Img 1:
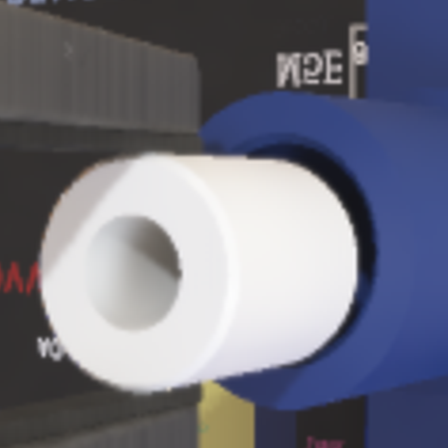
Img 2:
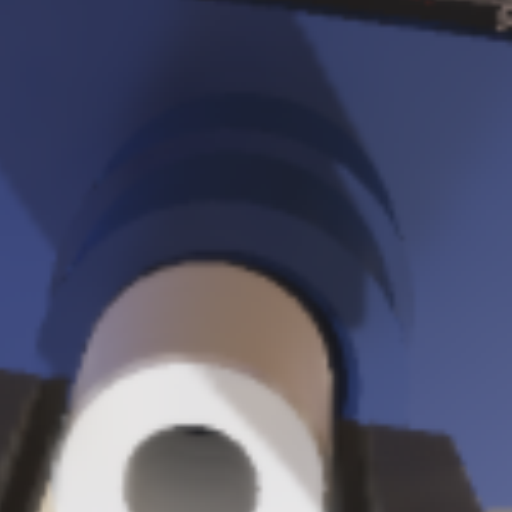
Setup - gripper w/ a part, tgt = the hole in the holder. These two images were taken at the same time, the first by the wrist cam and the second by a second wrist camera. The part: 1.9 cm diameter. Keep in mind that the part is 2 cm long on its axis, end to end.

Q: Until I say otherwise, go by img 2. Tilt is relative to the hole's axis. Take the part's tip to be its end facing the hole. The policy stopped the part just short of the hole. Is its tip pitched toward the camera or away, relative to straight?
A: Its tip is pitched toward the camera.
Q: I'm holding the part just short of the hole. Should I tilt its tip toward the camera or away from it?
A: Away from the camera.
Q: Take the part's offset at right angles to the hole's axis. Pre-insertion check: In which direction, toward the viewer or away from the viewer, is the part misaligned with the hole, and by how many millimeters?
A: Toward the viewer, 0.7 mm
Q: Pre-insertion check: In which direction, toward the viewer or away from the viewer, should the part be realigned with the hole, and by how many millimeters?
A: Away from the viewer, 0.7 mm
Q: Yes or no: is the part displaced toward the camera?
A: Yes
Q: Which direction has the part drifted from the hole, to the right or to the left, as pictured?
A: It has drifted to the left.
